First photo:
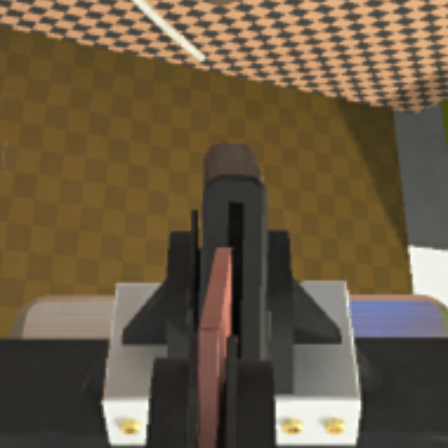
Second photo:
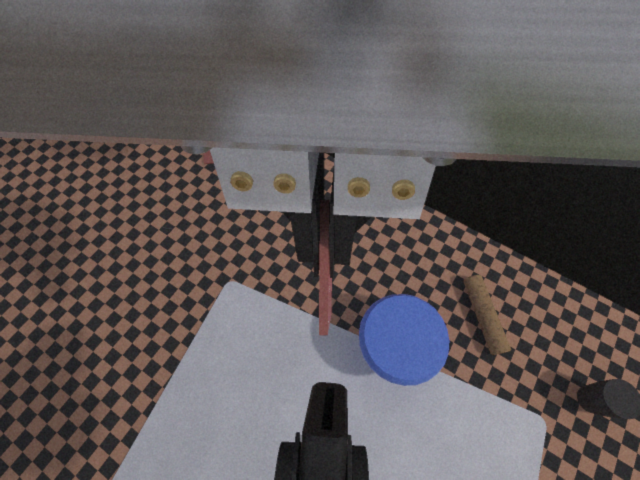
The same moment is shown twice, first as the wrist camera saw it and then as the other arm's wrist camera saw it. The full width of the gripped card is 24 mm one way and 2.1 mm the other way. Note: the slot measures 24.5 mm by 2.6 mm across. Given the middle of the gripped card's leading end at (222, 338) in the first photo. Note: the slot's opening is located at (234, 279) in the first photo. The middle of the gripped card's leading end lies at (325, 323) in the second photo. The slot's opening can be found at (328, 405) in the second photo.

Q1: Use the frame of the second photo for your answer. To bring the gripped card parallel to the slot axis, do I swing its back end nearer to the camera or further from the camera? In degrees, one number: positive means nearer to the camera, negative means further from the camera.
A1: 0
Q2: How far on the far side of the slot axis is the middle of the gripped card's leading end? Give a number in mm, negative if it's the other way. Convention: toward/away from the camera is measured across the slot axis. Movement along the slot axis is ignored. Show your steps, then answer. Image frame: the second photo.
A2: The second photo: leading end at (325, 323), slot at (328, 405)
The first photo: leading end at (222, 338), slot at (234, 279)
Let g be the gap along the axis, d the offset away from the second photo's camera, and s the offset to the right in the second photo
s ≈ -2.4 mm
In the second photo it looks 19.9 mm out along the axis: 0.9 g + 0.43 d + 0.01 s = 19.9
In the first photo it looks 7.2 mm out along the axis: 0.28 g - 0.96 d + 0.09 s = 7.2
Solving: g = 22.7 mm, d = -1.1 mm
Final answer: -1.1
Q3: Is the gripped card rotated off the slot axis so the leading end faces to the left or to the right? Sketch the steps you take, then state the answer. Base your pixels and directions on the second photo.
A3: Leading end at (325, 323)
30 mm back along its center line: (327, 211)
If it were straight, that would be at (334, 211)
The difference has a component of 7.0 px to the left
At about 3.75 px/mm, that's 7.0 / 3.75 = 1.9 mm
Its back end leans asin(1.9 / 30) = 4° that way, so its leading end points to the right
Final answer: Right
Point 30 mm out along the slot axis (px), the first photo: (240, 350)
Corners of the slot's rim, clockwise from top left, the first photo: (228, 202), (244, 202), (241, 359), (225, 358)
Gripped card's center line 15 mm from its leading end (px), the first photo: (216, 384)
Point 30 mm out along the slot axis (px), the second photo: (336, 296)
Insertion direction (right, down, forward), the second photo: [-0.07, 1.00, 0.01]
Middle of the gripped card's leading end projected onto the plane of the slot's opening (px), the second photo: (319, 407)
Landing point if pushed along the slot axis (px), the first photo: (220, 286)
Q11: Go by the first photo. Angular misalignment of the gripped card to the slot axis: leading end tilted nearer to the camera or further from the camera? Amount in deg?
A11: 0°
